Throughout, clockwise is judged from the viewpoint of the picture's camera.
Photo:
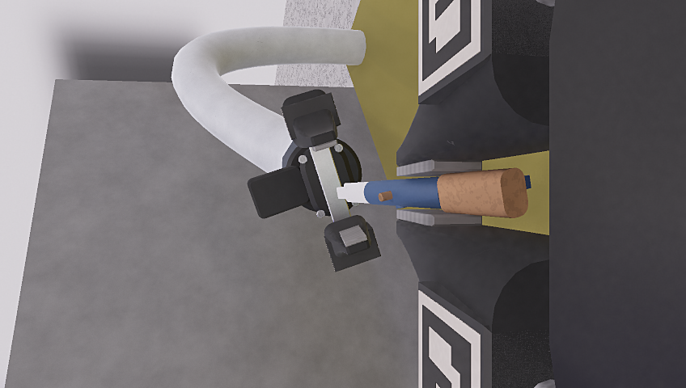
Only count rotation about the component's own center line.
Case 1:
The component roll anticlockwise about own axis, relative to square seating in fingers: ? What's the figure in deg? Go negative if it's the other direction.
12
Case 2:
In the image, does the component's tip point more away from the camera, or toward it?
Away
